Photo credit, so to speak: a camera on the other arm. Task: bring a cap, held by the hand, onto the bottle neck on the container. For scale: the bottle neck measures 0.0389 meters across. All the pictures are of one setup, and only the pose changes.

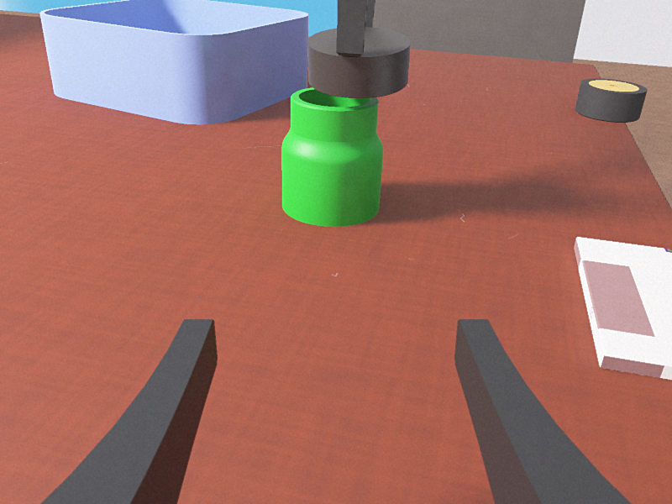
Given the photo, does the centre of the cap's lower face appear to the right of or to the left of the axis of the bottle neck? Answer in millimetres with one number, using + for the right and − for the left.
9.9
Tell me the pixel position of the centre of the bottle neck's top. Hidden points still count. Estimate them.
[334, 97]
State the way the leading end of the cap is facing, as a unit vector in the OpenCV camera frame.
[0.00, 0.82, 0.57]
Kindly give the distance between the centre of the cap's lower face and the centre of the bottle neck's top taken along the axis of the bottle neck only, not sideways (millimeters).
8.0

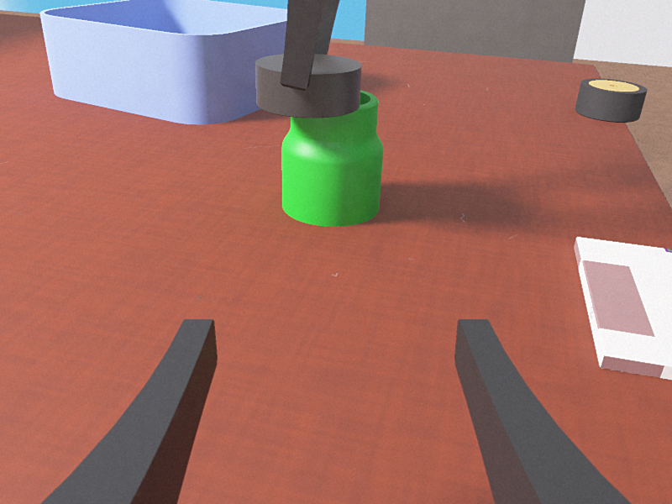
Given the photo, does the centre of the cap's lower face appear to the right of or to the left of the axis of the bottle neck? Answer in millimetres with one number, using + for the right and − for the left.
-11.3
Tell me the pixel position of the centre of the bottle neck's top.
[334, 97]
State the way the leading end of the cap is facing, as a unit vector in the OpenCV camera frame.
[-0.03, 0.89, 0.46]
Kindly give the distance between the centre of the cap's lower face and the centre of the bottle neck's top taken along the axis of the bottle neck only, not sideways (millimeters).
0.5

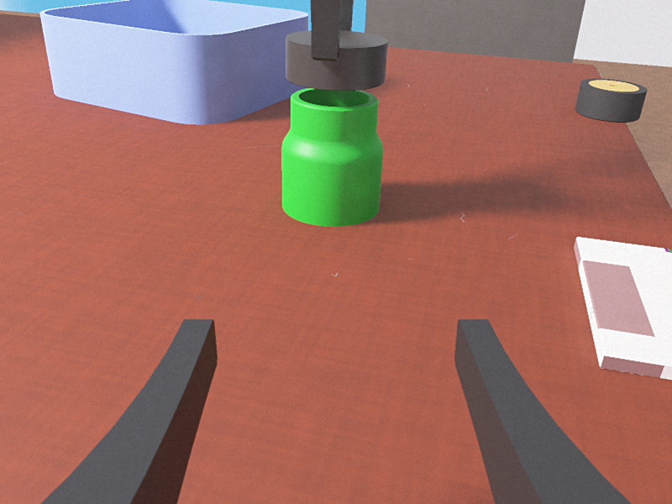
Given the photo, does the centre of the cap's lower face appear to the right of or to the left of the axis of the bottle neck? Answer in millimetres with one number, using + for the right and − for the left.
0.0
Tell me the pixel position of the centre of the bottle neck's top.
[334, 97]
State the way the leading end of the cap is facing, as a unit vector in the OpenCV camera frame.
[-0.04, 0.88, 0.48]
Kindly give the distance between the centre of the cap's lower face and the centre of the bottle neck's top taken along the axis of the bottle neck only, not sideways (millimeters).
8.1

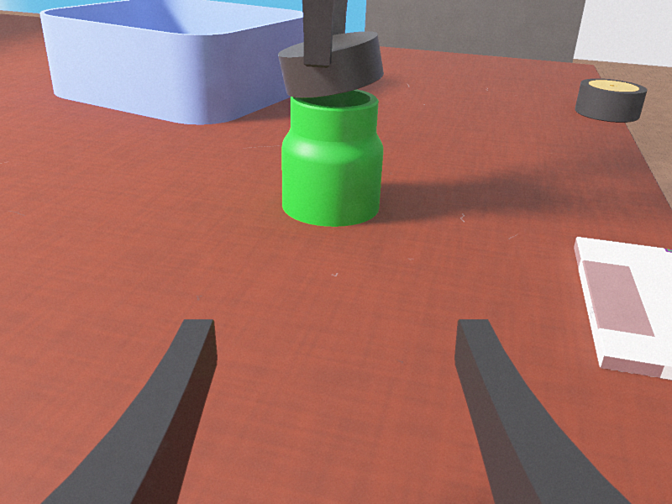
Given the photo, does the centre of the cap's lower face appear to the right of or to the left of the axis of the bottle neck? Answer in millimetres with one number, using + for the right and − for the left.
-0.1
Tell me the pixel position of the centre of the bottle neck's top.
[334, 97]
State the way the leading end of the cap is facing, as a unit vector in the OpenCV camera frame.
[0.19, 0.87, 0.45]
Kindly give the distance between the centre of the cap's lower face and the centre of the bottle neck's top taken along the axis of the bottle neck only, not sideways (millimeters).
6.1

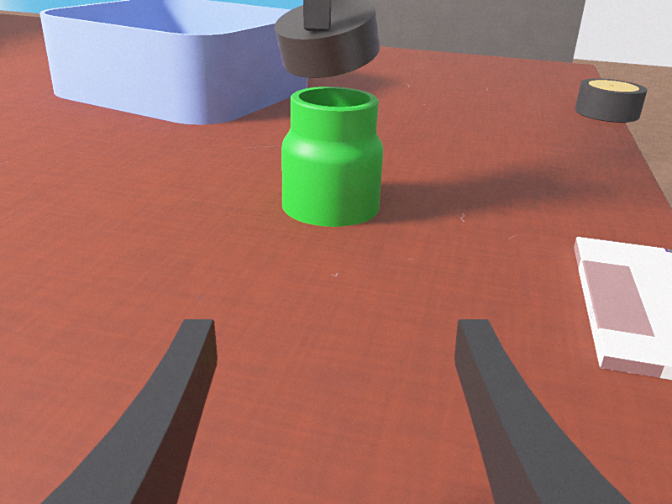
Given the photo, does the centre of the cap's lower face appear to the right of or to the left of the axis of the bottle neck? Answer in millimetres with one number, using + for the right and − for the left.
-2.2
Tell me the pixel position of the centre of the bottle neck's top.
[334, 97]
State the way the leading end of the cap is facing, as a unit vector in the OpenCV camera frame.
[0.17, 0.74, 0.65]
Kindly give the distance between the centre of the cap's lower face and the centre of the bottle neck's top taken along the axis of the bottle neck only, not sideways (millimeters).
16.6

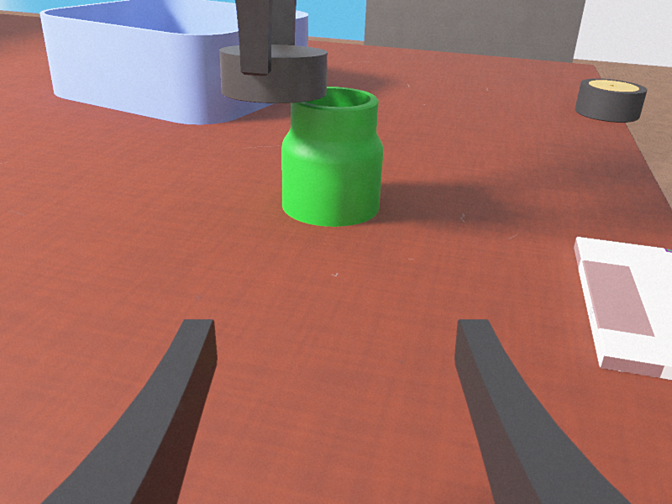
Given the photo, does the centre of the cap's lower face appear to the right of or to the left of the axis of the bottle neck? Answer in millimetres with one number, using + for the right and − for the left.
-25.7
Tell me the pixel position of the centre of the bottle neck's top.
[334, 97]
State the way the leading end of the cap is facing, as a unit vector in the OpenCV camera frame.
[-0.03, 0.91, 0.41]
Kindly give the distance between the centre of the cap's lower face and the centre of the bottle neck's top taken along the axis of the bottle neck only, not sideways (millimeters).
5.1

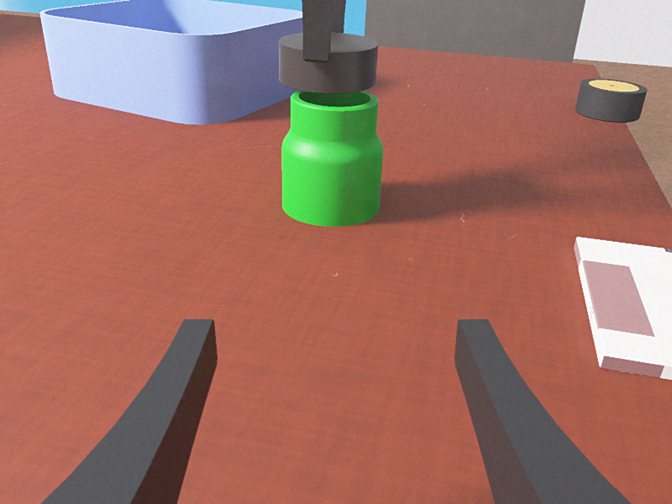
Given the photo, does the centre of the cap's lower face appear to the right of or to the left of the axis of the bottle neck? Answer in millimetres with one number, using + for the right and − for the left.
-3.4
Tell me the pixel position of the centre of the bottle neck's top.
[334, 97]
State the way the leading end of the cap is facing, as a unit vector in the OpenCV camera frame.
[-0.03, 0.87, 0.50]
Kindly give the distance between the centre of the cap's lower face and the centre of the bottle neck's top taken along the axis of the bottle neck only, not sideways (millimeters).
5.6

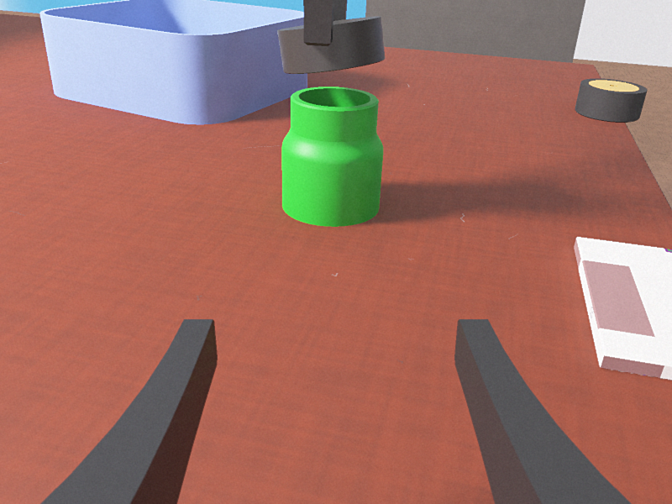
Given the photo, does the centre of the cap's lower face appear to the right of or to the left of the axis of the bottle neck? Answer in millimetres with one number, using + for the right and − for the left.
-0.7
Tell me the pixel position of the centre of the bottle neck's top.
[334, 97]
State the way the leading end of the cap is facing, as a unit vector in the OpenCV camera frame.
[0.12, 0.92, 0.38]
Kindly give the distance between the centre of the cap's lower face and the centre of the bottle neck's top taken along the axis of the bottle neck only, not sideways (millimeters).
14.8
